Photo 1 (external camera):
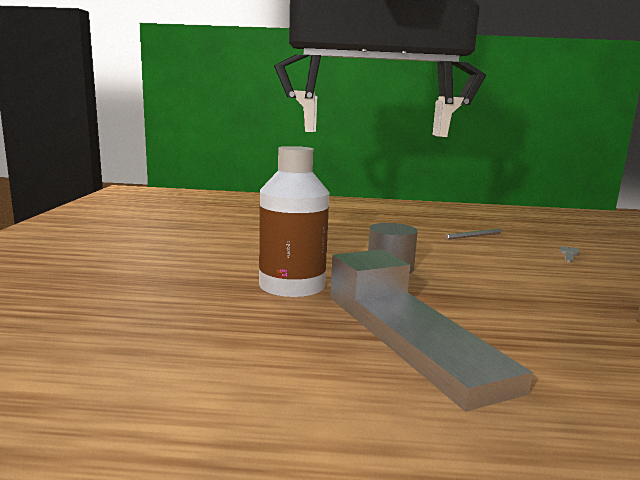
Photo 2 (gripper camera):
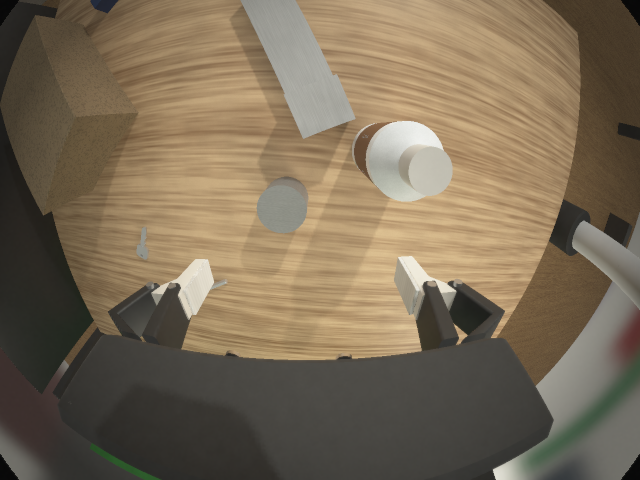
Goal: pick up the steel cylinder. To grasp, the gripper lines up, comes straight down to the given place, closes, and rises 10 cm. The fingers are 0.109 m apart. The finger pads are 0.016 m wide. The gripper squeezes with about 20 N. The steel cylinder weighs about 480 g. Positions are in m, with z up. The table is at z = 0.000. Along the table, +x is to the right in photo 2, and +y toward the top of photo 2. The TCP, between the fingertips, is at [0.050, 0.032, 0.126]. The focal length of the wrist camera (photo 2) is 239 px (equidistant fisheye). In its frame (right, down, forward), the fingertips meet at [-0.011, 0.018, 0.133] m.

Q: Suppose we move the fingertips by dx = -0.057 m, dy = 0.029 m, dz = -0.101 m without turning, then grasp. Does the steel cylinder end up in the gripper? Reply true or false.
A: false
